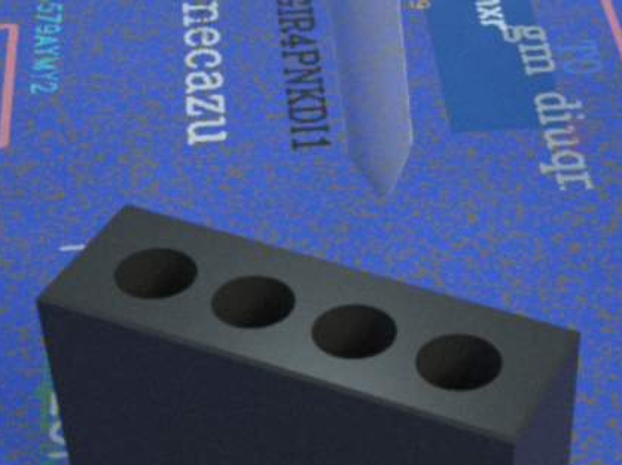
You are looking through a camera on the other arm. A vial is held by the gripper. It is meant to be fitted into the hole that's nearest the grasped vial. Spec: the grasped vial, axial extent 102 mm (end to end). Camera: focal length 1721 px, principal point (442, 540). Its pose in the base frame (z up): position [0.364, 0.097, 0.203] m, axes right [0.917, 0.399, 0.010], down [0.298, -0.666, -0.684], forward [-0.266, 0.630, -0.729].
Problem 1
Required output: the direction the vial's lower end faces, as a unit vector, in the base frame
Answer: [0.04, 0.09, -1.00]
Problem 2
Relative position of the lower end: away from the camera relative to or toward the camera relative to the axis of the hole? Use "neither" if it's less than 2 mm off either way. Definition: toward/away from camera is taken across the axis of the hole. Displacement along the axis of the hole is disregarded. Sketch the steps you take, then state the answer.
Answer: Lower end at (384, 191), hole at (354, 331)
Gap along the axis ≈ 23.2 mm
Pushed straight in, it lands at (386, 327)
Its miss has a component of 2.9 px away from the camera
Scale that way ≈ 4.58 px/mm
Offset = 2.9 / 4.58 = 0.6 mm
So: neither
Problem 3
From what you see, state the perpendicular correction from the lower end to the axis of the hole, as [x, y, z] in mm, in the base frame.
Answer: [-3.8, -2.6, 0.0]
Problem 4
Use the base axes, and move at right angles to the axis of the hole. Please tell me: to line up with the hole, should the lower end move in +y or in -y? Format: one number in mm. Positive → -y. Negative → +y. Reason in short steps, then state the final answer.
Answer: Move right ≈ -4.6 mm, along [0.90, 0.44, 0.00]
Move away from the camera ≈ -0.6 mm, along [-0.44, 0.90, 0.00]
y: -4.6 × 0.44 + -0.6 × 0.9 = -2.6 mm
So: 2.6
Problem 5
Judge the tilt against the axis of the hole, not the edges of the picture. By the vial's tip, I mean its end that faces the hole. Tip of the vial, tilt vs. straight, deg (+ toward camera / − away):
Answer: -3°
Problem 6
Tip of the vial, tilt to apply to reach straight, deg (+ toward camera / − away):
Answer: 3°
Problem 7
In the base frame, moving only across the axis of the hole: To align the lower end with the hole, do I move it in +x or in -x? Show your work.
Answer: Move right ≈ -4.6 mm, along [0.90, 0.44, 0.00]
Move away from the camera ≈ -0.6 mm, along [-0.44, 0.90, 0.00]
x: -4.6 × 0.9 + -0.6 × -0.44 = -3.9 mm
So: -x
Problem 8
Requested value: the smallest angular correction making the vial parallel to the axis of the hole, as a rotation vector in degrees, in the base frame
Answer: [-5, 2, 0]
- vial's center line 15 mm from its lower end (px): (373, 96)
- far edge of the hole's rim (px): (353, 304)
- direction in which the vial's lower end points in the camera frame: [0.06, 0.64, 0.77]
